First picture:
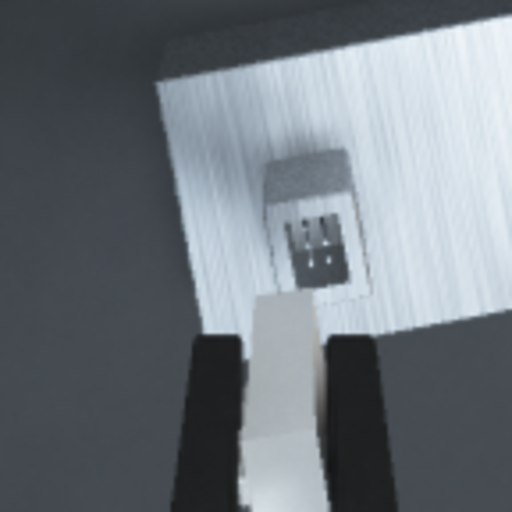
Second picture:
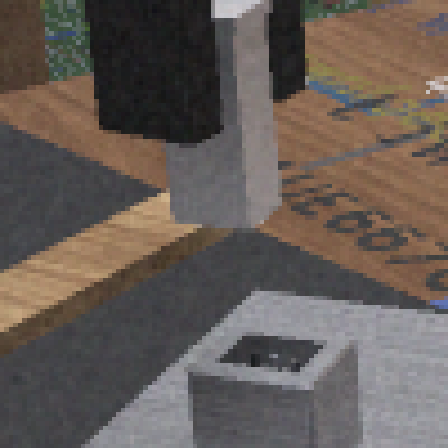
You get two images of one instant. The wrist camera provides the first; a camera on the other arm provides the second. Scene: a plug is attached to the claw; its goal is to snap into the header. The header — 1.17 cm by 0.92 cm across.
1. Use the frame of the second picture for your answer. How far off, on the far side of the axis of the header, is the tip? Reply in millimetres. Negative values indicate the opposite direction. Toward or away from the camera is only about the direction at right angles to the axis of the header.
-3
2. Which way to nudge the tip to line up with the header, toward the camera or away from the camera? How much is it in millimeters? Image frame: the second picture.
Away, 3 mm
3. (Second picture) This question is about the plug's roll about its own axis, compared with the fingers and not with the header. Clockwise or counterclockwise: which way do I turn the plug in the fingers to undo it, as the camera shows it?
clockwise
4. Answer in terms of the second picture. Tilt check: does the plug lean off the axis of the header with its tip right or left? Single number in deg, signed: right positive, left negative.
1
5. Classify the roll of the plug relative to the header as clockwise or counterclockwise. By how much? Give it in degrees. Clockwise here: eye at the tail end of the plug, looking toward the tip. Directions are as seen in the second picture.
Clockwise, 1 degree
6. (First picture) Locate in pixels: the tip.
(289, 328)
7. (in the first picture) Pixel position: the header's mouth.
(317, 252)
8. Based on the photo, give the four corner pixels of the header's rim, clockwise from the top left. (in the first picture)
(283, 223), (338, 212), (351, 282), (297, 292)
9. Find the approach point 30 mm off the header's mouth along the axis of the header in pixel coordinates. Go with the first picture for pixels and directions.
(325, 386)
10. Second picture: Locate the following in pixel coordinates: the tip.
(227, 215)
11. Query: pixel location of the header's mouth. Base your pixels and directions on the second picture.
(271, 352)
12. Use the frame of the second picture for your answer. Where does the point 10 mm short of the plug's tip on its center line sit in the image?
(220, 140)
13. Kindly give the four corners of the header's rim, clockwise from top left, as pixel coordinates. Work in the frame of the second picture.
(215, 361), (247, 332), (327, 343), (298, 373)
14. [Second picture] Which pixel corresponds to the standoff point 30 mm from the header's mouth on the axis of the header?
(254, 135)
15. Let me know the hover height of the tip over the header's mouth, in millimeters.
21 mm
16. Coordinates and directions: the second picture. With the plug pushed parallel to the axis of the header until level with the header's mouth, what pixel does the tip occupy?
(240, 364)
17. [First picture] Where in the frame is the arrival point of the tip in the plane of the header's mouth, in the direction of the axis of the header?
(288, 243)
